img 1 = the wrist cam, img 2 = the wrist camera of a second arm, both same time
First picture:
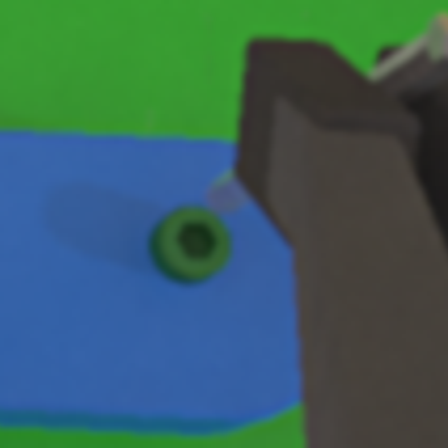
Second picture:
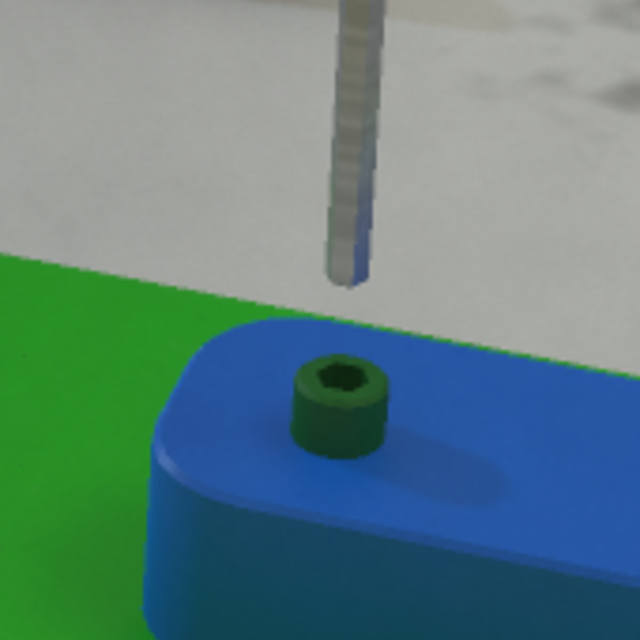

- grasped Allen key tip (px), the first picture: (221, 198)
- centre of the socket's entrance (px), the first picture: (197, 240)
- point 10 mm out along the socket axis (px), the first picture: (224, 220)
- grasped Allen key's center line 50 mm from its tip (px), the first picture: (428, 60)
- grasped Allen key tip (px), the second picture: (346, 278)
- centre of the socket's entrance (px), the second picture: (342, 377)
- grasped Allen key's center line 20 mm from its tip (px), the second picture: (361, 25)
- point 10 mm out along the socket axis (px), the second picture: (353, 259)
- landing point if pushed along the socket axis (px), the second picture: (336, 391)
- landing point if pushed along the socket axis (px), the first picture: (194, 218)

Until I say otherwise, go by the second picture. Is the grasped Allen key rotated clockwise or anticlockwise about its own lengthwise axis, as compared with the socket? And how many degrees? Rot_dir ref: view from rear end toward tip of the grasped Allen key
Can't tell exactly from this view: probably between 12.0° clockwise and 17.0° anticlockwise. I'd look again from closer, or from another side.

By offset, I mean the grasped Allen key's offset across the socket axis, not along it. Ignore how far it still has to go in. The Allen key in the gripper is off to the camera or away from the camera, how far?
To the camera, 2.1 mm.

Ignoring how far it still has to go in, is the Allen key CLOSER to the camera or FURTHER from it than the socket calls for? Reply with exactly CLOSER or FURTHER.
CLOSER

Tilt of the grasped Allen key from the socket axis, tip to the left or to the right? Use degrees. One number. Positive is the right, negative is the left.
+1.6

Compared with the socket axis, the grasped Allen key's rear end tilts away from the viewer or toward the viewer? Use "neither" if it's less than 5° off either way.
neither
